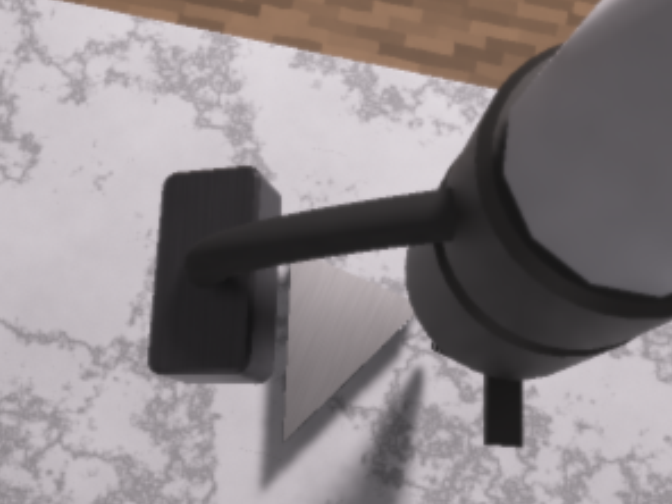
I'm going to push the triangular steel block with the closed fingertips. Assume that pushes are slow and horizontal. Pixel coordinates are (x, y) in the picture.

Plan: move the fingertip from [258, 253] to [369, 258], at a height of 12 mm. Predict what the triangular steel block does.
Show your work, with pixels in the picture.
In the picture, it goes mostly right.
The center of mass is at [331, 334].
The push's line passes above the center of mass.
Pushing right, above the center of mass, turns it clockwise.
Answer: It slides, and turns clockwise by about 45° (seen from above).
